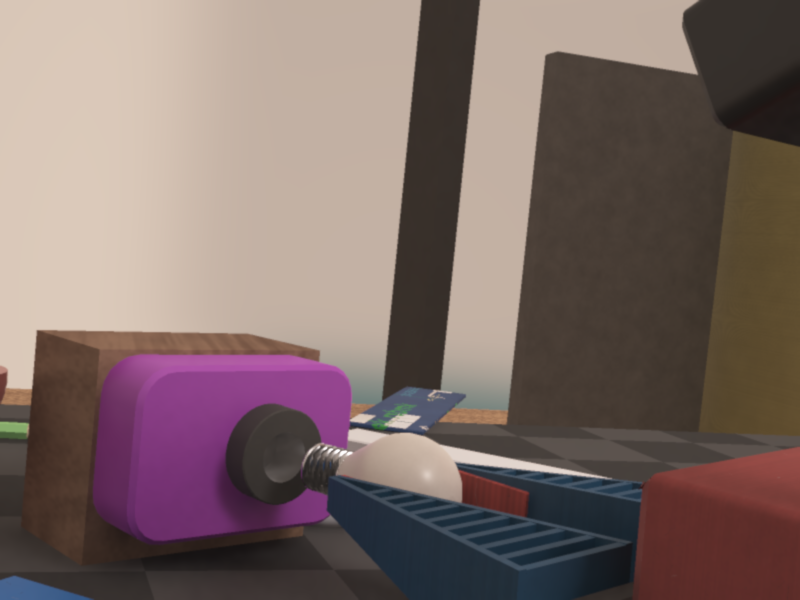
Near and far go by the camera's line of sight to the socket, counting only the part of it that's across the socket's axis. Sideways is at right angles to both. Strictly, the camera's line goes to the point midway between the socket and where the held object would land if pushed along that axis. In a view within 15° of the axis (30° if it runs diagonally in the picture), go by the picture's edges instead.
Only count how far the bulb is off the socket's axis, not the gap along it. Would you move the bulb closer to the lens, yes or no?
Yes
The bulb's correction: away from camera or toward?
Toward the camera.
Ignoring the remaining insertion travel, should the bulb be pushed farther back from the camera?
No.
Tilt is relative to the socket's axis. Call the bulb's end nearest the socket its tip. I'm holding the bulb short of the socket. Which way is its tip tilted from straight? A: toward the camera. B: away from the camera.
A
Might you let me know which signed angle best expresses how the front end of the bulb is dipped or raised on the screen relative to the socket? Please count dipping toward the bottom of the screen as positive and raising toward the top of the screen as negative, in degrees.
+3.1°
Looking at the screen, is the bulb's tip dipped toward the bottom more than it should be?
Yes
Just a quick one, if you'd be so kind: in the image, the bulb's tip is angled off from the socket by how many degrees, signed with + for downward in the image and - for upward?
+3.1°
